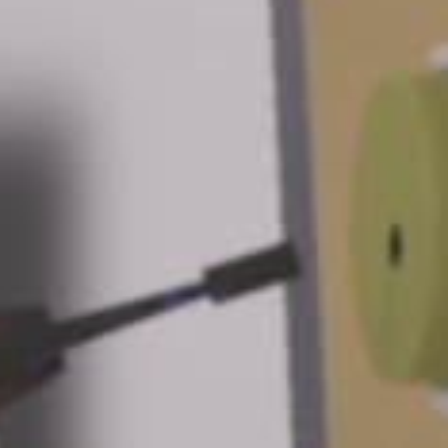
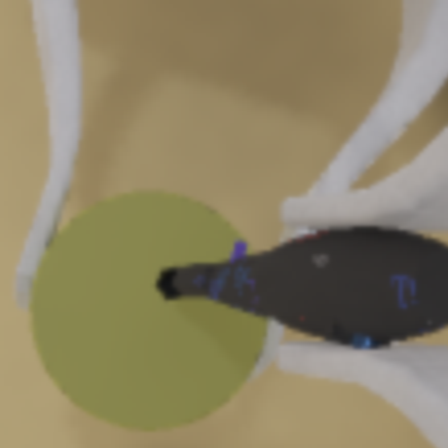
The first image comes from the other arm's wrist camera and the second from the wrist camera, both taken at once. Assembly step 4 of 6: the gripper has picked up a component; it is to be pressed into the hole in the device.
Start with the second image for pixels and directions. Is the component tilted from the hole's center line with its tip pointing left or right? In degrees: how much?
Left, 17°

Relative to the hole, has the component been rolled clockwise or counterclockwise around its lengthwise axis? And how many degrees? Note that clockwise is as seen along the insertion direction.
Can't tell exactly from this view: somewhere between 12° clockwise and 18° counterclockwise. I'd look again from closer, or from another side.

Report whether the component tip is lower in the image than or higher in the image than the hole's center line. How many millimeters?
Lower, 0.3 mm

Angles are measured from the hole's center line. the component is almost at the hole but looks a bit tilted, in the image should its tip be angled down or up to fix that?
its tip should be angled down.
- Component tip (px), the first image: [295, 258]
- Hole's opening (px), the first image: [395, 246]
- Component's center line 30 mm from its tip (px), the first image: [18, 350]
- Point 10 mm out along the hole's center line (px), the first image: [302, 246]
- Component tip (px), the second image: [188, 280]
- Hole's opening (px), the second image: [173, 283]
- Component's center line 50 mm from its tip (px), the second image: [386, 285]
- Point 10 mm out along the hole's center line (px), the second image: [179, 278]
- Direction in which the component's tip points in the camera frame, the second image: [-0.28, 0.01, 0.96]
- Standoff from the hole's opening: 10.8 mm
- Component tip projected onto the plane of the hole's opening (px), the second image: [181, 285]
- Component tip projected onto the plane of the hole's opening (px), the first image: [395, 257]
